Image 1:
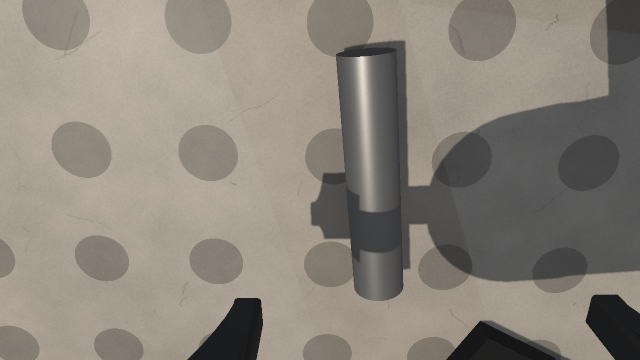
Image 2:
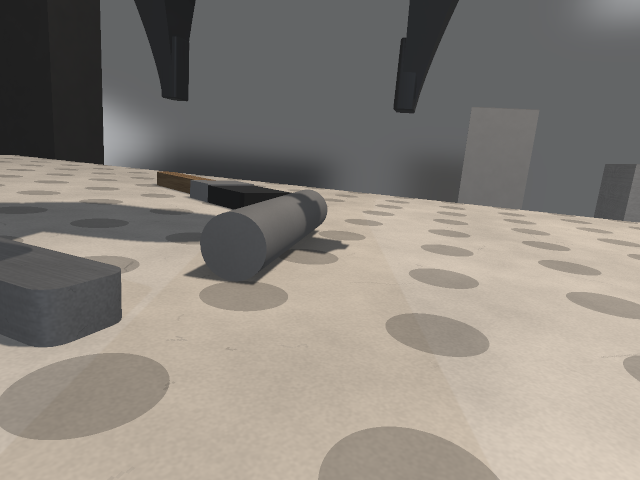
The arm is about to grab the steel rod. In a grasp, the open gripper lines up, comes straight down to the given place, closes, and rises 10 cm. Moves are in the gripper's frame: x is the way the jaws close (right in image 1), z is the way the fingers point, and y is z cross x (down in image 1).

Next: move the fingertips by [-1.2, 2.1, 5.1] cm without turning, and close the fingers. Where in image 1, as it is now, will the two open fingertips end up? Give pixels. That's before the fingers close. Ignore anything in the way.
[253, 273] and [486, 270]

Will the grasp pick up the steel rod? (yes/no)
yes

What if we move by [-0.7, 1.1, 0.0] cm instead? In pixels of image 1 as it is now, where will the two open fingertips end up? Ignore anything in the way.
[243, 340] and [557, 337]
